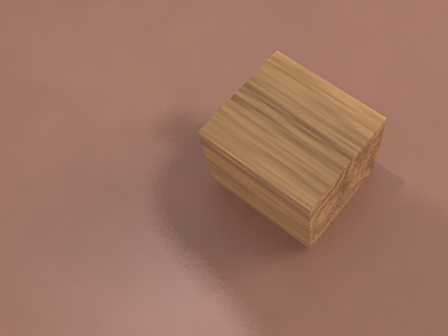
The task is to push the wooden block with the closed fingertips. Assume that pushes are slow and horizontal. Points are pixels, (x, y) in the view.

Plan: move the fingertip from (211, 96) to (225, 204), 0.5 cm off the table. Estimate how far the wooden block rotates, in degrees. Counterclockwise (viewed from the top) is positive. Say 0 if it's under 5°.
33
